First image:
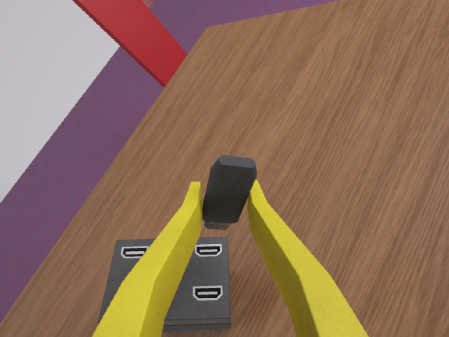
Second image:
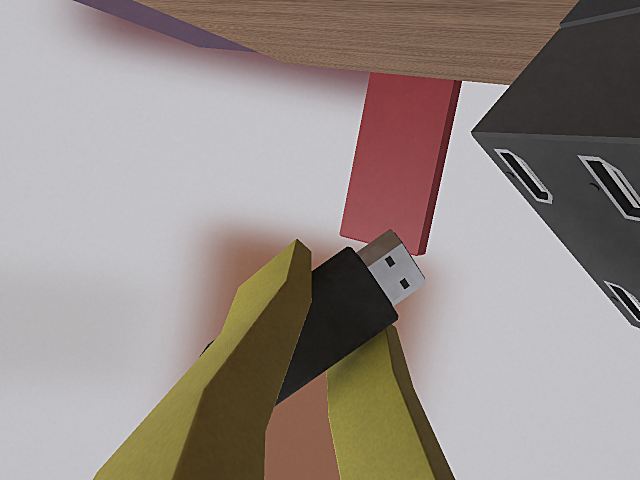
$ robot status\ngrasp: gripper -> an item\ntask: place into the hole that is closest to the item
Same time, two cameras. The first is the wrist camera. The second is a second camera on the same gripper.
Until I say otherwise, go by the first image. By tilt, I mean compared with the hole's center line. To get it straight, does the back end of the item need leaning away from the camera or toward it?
Toward the camera
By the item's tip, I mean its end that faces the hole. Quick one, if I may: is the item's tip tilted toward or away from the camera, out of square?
Toward
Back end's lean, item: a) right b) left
a
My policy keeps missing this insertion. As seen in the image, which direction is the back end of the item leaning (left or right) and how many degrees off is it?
Right, 12.7 degrees
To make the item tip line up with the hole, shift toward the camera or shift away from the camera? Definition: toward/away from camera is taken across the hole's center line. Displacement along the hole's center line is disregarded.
toward
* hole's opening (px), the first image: [208, 250]
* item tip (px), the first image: [216, 226]
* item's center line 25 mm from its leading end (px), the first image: [225, 198]
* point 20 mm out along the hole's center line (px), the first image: [206, 239]
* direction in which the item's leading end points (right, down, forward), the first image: [-0.19, 0.68, 0.70]
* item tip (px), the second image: [410, 257]
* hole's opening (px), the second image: [526, 176]
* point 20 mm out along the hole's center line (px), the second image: [466, 248]
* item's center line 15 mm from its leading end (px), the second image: [351, 298]
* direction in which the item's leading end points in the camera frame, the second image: [0.82, -0.58, 0.01]
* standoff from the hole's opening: 28.8 mm
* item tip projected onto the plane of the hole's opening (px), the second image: [497, 154]
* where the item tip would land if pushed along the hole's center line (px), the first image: [218, 243]
